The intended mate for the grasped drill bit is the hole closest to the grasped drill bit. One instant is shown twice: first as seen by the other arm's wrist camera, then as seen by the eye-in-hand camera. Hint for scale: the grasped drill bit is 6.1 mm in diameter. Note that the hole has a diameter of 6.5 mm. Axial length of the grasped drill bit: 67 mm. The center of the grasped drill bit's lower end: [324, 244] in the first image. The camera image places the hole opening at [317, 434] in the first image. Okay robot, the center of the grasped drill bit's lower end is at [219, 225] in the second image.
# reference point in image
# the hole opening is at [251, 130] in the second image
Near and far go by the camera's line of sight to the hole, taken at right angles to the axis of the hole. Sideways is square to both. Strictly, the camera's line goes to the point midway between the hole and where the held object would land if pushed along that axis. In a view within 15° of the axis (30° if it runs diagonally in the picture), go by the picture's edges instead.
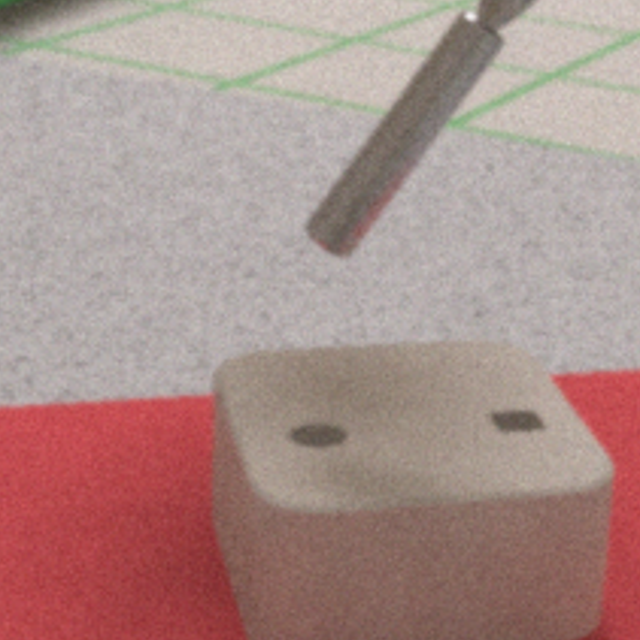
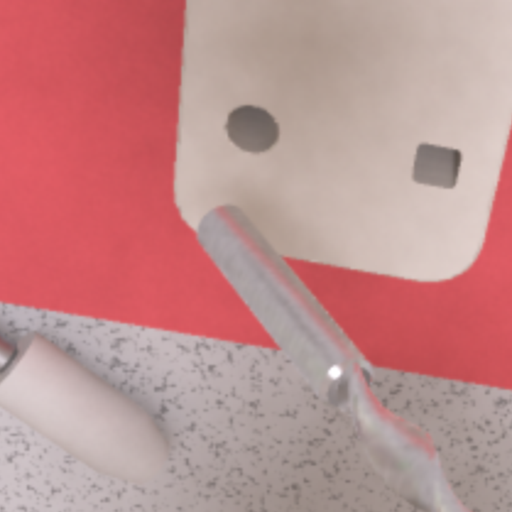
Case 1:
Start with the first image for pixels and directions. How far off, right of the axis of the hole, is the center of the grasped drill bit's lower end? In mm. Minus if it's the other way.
0.0

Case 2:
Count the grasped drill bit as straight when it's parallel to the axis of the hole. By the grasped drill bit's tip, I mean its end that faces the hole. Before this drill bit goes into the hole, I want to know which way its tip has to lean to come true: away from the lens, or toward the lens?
Away from the lens

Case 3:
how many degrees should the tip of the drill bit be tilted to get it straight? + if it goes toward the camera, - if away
-8°

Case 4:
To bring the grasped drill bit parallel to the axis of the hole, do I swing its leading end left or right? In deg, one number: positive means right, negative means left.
33
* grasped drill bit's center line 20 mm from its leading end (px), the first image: [430, 99]
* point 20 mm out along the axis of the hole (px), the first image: [323, 270]
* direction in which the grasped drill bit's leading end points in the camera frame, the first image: [-0.59, 0.80, 0.07]
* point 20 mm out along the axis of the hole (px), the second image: [224, 211]
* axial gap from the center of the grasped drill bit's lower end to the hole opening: 23.0 mm
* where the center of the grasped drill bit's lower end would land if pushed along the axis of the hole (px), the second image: [251, 130]
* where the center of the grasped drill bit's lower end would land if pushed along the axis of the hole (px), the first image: [317, 434]

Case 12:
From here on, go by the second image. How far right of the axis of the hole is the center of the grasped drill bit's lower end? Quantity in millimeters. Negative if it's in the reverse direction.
0.0
